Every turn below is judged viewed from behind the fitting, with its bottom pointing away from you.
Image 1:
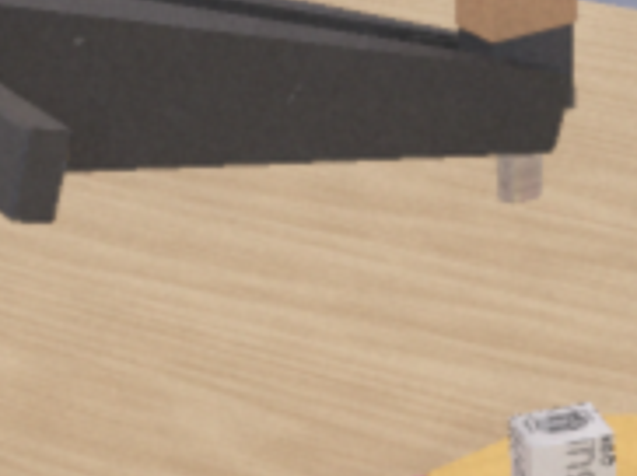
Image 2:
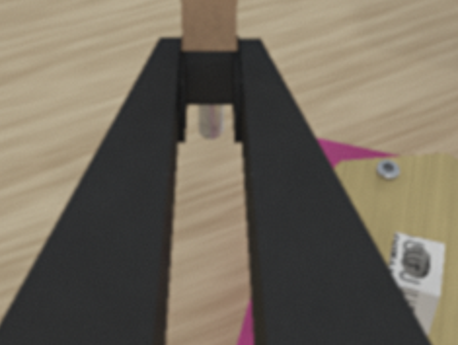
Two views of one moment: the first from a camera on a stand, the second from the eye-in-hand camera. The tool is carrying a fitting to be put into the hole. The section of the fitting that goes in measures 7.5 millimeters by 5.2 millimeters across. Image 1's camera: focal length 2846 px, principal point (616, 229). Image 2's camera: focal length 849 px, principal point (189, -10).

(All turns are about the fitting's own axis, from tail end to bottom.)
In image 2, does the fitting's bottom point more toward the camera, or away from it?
Away
